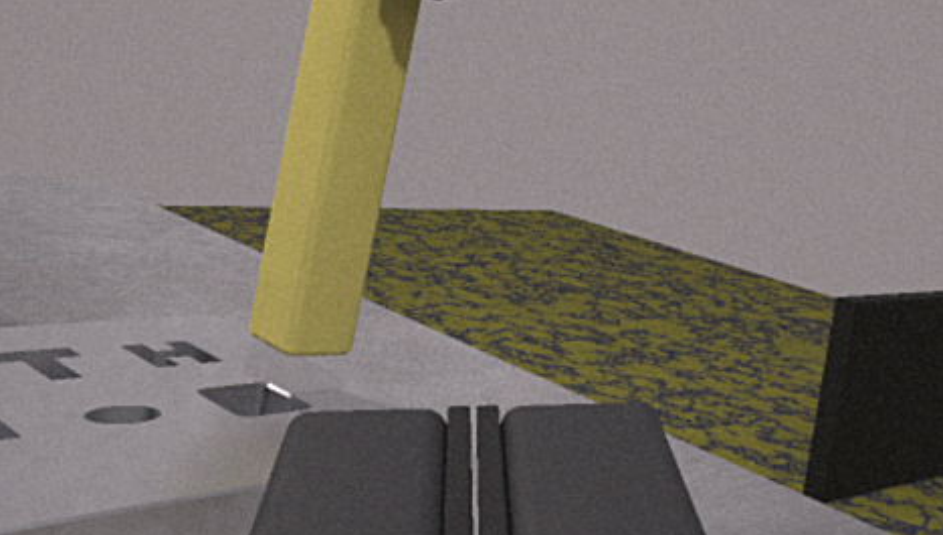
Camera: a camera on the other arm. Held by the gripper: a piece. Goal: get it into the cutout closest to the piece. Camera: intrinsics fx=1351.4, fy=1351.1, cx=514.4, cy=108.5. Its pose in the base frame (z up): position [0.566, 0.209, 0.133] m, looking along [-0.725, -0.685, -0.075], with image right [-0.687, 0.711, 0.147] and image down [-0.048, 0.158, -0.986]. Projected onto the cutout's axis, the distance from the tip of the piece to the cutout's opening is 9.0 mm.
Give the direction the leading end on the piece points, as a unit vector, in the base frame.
[0.05, -0.03, -1.00]

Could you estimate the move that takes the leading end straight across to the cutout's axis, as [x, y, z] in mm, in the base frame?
[8.5, 0.3, 0.0]

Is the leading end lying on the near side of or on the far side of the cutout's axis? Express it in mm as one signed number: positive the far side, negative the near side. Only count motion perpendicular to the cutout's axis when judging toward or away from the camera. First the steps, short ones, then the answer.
Leading end at [298, 345], cutout at [254, 399]
Gap along the axis ≈ 9.0 mm
Pushed straight in, it lands at [292, 393]
Its miss has a component of 9.4 px to the far side
Scale that way ≈ 1.72 px/mm
Offset = 9.4 / 1.72 = 5.5 mm
Answer: +5.5

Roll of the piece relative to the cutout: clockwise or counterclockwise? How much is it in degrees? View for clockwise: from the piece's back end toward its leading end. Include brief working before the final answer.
Across its leading end, its midline runs from [269, 345] to [327, 344]
Matched to the cutout, that would run from [270, 346] to [326, 344]
So it's rolled about 2° clockwise
Answer: 2° clockwise

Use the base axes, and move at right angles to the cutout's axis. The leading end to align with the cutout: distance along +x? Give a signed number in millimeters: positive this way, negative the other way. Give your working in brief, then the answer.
Move right ≈ -6.5 mm, along [-0.79, 0.62, 0.00]
Move to the far side ≈ -5.5 mm, along [-0.62, -0.79, 0.00]
x: -6.5 × -0.79 + -5.5 × -0.62 = 8.5 mm
Answer: +8.5

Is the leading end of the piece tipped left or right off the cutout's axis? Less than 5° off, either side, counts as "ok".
ok

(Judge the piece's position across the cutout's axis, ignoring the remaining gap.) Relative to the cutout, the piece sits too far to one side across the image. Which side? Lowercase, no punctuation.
right

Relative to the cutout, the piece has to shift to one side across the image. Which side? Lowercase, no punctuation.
left

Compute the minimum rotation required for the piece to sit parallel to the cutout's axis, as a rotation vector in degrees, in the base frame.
[2, 3, 0]
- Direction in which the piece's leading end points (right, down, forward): [-0.20, 0.98, 0.06]
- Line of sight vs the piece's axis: 75°
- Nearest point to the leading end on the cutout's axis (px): [261, 349]
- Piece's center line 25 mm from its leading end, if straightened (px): [317, 209]
